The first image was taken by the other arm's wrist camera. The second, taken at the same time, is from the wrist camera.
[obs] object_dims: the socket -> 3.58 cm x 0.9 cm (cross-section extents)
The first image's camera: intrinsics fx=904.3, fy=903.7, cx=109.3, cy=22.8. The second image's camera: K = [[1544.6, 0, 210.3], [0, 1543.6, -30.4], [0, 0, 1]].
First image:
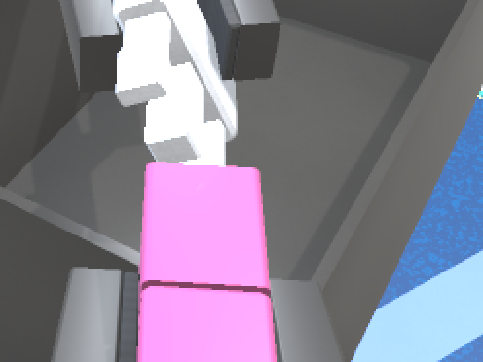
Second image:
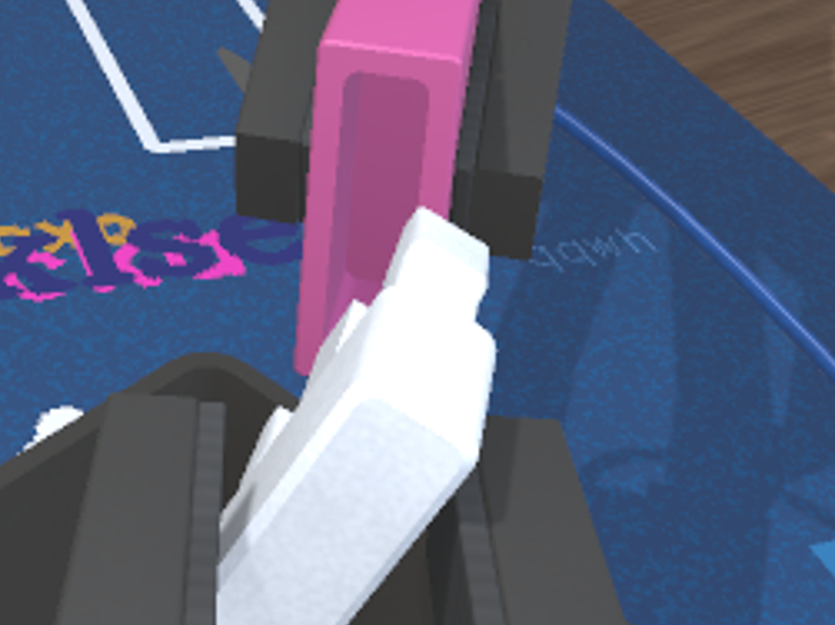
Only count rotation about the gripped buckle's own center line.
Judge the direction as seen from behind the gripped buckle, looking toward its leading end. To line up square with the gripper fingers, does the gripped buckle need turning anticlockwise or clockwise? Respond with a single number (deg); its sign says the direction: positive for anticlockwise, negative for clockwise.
25.1
